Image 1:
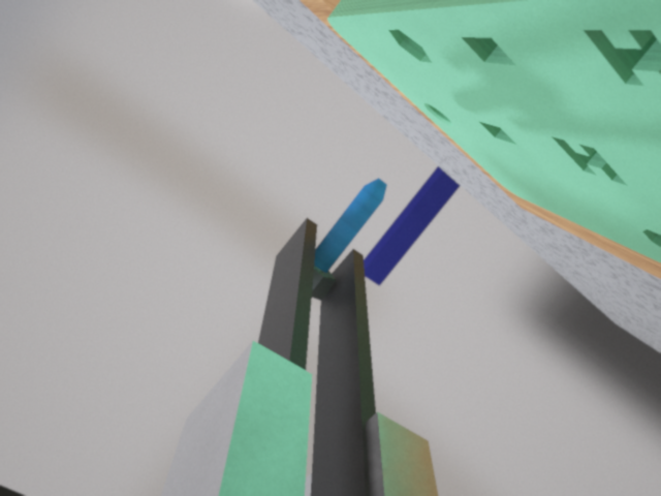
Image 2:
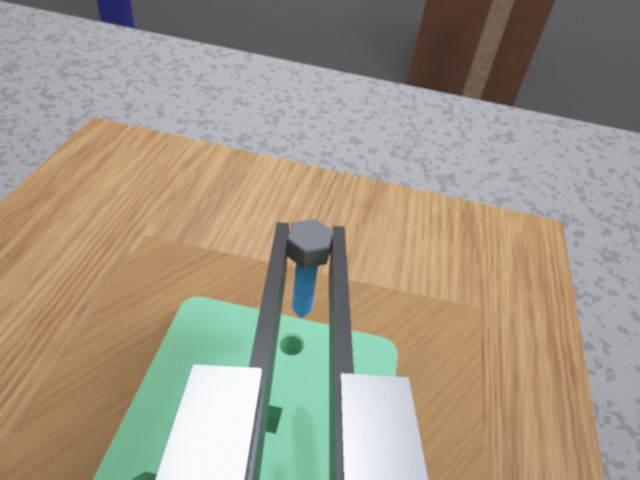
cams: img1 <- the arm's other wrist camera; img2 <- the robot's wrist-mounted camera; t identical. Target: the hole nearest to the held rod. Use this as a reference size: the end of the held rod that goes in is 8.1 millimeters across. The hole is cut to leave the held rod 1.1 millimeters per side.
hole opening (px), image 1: [438, 114]
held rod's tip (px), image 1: [382, 181]
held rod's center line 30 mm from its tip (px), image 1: [327, 252]
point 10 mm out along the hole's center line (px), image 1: [419, 139]
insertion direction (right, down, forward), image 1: [0.61, -0.78, -0.13]
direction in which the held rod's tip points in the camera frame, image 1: [0.61, -0.79, -0.11]
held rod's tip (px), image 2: [301, 313]
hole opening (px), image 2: [291, 344]
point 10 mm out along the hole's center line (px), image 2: [292, 331]
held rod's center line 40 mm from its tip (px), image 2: [309, 243]
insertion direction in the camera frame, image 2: [-0.10, 0.71, 0.70]
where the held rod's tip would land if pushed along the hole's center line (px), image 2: [296, 354]
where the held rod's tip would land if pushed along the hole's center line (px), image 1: [438, 110]
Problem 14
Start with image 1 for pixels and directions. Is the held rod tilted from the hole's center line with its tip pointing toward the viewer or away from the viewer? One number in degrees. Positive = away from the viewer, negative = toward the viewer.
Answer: 1
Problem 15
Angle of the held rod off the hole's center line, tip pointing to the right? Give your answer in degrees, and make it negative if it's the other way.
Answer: 0
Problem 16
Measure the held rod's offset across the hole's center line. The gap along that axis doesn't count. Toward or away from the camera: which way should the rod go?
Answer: Away from the camera
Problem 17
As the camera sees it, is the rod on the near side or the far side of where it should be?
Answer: the near side
